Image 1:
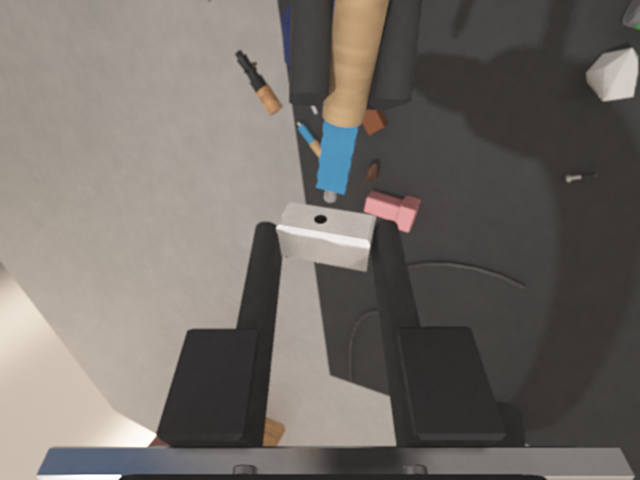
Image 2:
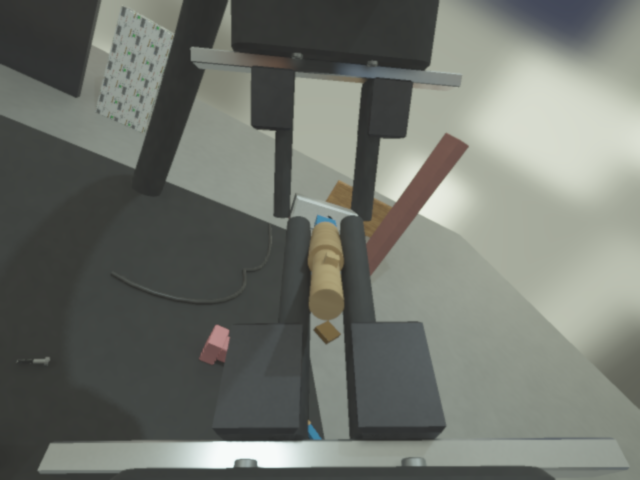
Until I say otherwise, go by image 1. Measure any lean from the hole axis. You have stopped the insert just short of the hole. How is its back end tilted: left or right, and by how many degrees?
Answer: Right, 7°
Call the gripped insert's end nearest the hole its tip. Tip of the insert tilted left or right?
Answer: Left
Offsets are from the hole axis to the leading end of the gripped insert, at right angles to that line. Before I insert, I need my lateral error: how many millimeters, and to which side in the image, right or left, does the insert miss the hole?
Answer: 3.3 mm, right
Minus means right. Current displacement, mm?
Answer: -3.3 mm
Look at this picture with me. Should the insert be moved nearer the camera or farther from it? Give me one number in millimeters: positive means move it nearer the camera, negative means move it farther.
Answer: -2.5 mm
